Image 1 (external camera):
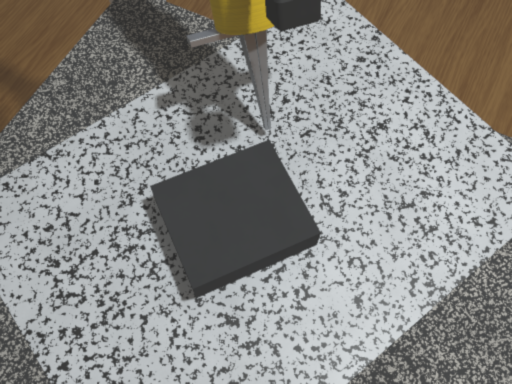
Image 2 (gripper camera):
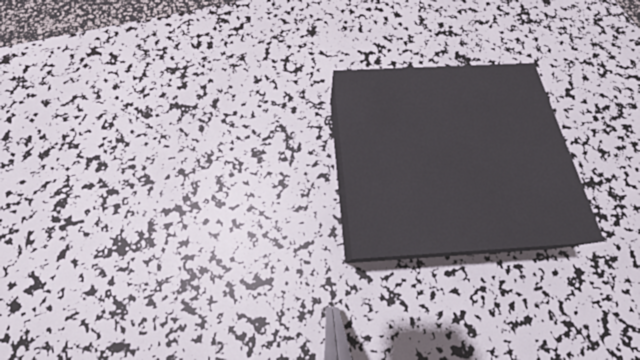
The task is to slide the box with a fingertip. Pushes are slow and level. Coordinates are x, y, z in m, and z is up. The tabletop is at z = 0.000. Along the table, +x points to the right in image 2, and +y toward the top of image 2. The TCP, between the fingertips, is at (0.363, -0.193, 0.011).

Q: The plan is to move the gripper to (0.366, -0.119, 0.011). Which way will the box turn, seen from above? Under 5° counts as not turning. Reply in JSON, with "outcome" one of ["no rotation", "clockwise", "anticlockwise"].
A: {"outcome": "no rotation"}

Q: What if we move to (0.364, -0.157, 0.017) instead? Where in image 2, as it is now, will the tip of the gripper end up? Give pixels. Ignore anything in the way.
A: (333, 235)
